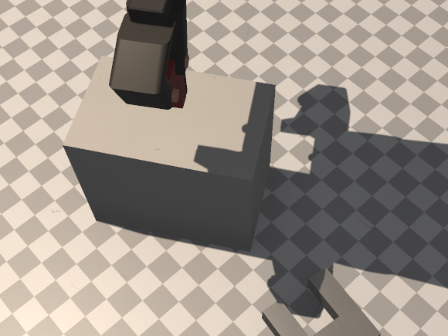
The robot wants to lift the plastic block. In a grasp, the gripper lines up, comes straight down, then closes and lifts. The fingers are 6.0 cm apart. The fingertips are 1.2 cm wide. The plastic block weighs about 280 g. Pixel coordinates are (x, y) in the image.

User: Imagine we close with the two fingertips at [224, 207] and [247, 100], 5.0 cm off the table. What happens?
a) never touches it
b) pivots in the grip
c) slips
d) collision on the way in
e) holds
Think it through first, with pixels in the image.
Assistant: Way in: clear.
The fingers overlap it by 2.2 cm from their tips.
Width at the pads: 5.1 cm
Once gripped, the pads press on it head-on.
Weight: about 280 g
Center of mass: [179, 157], 2.9 cm horizontally from the middle of where it's gripped
The pads can hold that.
Answer: e
